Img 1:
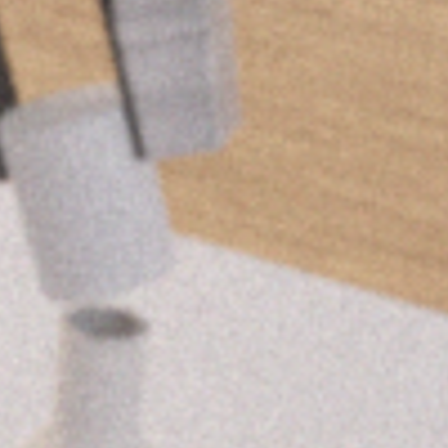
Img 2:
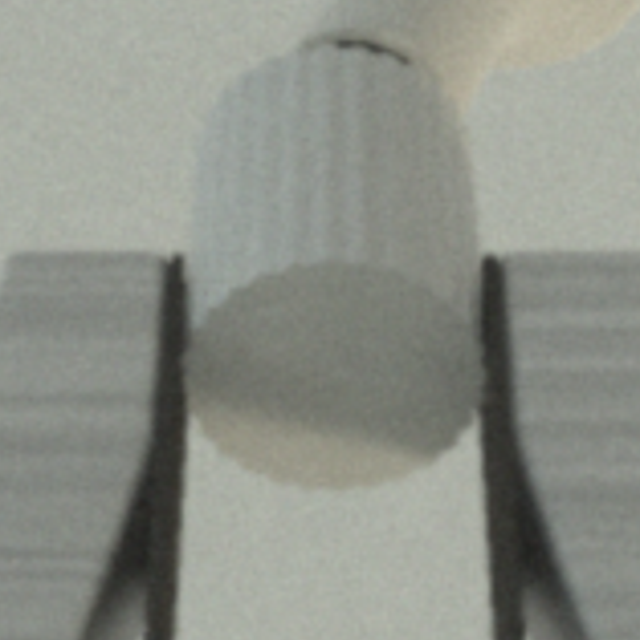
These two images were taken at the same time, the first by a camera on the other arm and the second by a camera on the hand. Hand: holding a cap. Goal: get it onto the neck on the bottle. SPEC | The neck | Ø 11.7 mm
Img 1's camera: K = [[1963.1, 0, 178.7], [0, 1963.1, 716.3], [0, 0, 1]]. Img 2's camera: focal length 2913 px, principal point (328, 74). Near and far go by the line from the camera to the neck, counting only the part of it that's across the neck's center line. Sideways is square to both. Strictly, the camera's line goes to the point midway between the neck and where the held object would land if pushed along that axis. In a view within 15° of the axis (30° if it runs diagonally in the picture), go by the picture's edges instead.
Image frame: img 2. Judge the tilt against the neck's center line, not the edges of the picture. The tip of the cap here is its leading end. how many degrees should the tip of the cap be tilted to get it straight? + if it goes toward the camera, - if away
+9.0°
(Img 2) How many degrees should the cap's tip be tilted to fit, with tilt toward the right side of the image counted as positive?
17.8°
